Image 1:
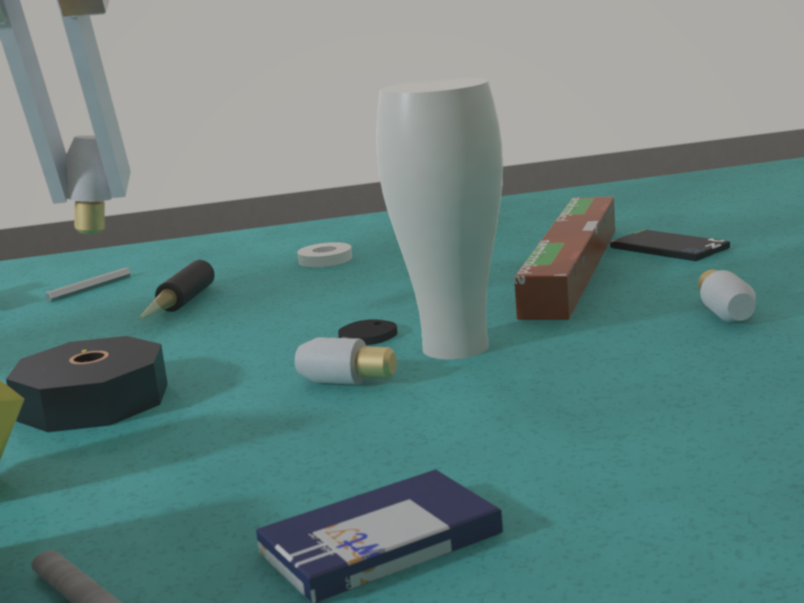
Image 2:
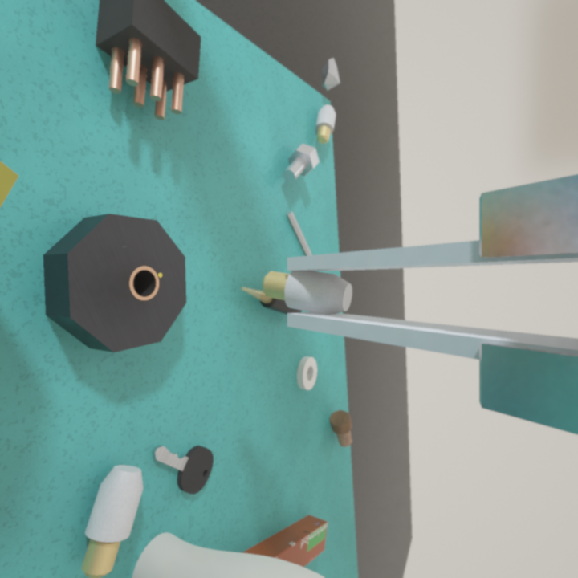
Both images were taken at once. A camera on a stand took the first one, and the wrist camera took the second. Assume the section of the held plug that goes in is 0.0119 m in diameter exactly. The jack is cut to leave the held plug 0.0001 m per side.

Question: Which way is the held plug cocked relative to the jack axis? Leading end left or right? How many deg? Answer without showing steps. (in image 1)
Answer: left, 8.7 deg

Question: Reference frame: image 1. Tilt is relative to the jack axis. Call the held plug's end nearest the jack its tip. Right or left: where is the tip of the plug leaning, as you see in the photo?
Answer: left

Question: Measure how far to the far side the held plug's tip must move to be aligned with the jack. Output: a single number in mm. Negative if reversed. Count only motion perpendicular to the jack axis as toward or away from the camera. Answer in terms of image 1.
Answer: -31

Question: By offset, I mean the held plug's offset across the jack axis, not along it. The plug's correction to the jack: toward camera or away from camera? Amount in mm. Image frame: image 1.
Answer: Toward camera, 31 mm.
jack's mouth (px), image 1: (89, 357)
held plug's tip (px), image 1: (89, 231)
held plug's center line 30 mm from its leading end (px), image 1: (89, 158)
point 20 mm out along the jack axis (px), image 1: (80, 309)
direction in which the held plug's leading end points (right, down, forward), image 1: [-0.05, 0.97, 0.23]
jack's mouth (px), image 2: (144, 283)
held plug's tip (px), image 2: (267, 283)
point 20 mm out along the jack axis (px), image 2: (176, 283)
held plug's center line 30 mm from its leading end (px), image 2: (327, 294)
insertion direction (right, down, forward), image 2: [-0.87, 0.00, 0.49]
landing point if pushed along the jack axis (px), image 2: (197, 283)
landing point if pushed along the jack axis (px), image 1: (107, 332)
